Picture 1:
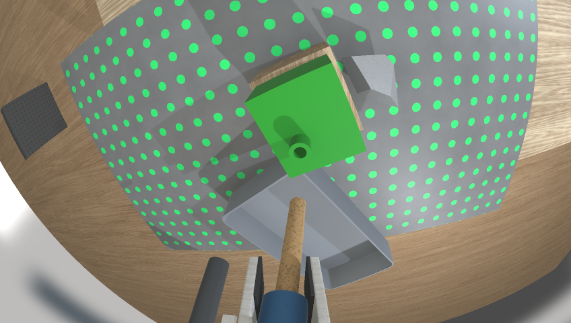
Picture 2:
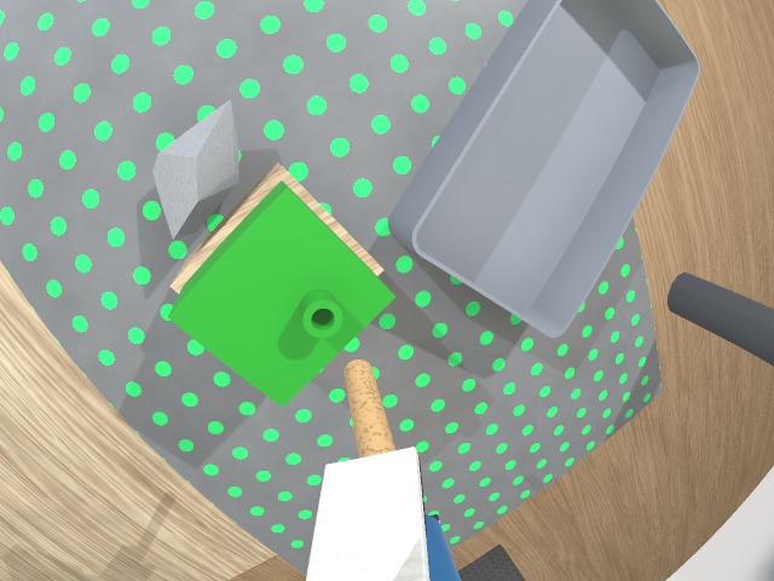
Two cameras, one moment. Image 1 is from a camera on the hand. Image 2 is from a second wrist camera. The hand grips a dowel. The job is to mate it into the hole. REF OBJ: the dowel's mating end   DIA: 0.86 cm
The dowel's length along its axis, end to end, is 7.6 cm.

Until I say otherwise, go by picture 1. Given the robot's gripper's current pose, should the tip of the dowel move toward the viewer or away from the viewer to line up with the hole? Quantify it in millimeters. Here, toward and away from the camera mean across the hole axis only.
Toward, 3.8 mm
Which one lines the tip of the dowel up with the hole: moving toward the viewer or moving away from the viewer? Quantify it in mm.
Toward, 3.8 mm
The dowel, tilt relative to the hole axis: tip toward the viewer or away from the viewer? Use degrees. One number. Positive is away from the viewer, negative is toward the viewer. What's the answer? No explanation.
7
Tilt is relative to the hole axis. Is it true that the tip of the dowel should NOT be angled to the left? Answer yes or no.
no
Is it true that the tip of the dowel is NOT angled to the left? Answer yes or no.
yes
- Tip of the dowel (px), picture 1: (297, 203)
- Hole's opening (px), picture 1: (300, 152)
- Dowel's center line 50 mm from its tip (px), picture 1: (288, 279)
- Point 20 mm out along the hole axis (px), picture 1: (299, 169)
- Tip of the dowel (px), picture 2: (358, 371)
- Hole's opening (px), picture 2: (322, 319)
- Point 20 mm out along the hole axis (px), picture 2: (331, 340)
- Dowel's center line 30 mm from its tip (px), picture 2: (373, 438)
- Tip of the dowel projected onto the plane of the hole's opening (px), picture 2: (331, 315)
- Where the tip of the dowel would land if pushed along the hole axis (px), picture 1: (300, 157)
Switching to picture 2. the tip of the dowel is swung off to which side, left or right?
right
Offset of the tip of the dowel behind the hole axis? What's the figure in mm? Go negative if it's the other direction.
-0.2
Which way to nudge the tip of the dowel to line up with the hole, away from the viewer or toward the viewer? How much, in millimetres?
Away, 0.2 mm
